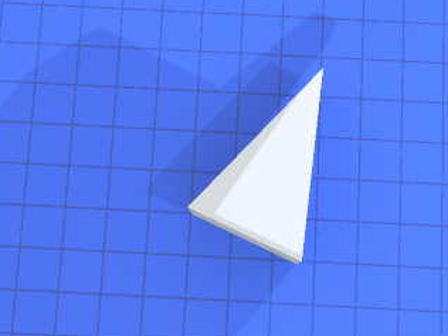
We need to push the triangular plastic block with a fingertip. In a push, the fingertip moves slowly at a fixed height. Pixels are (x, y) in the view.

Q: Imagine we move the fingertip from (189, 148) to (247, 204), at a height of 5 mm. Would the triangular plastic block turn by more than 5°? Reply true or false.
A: true
